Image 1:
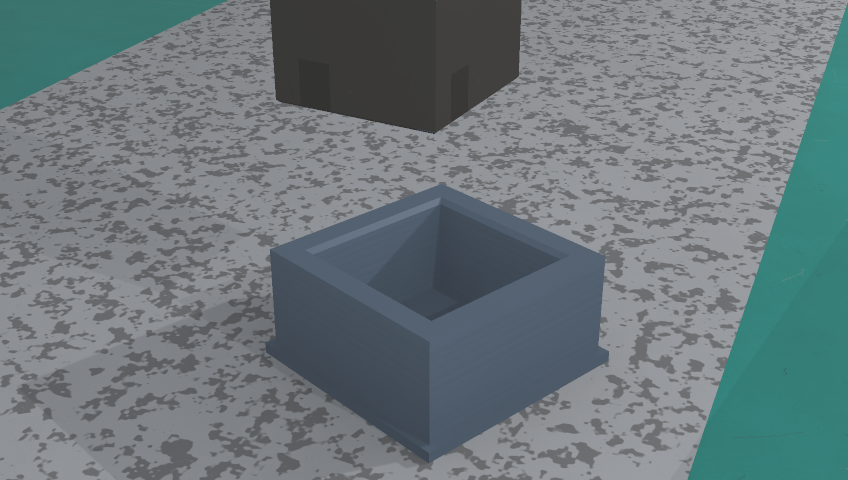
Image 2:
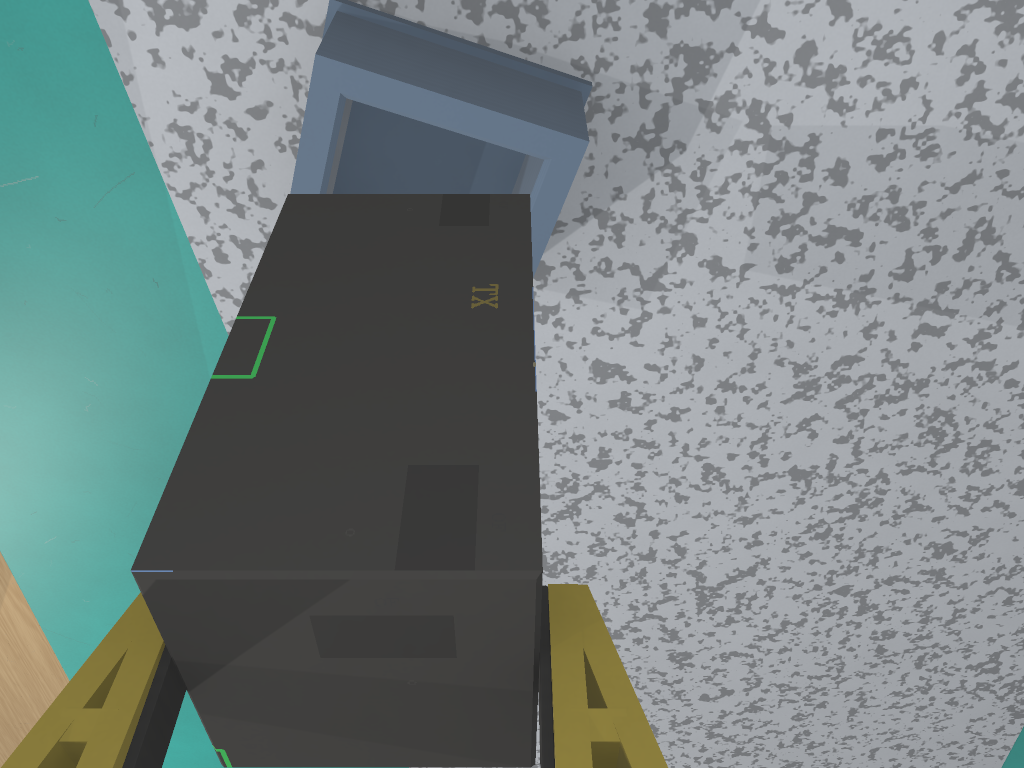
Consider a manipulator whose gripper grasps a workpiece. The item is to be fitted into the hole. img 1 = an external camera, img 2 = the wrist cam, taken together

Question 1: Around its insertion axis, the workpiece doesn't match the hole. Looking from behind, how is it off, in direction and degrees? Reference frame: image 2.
Counter-clockwise by 18°
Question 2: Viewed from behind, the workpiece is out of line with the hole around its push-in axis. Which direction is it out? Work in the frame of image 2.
Counterclockwise
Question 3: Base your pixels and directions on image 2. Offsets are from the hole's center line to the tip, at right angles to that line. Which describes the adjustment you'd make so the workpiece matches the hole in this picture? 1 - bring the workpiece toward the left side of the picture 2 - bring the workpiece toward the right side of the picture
1
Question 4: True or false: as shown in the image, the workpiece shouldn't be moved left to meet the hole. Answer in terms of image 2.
False
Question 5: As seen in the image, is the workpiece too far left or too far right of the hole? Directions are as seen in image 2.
Too far right
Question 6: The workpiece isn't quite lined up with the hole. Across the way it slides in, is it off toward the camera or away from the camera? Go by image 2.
toward
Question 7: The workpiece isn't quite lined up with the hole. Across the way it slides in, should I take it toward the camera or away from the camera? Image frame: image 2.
away
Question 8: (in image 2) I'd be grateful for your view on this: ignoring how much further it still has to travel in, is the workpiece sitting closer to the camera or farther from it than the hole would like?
closer
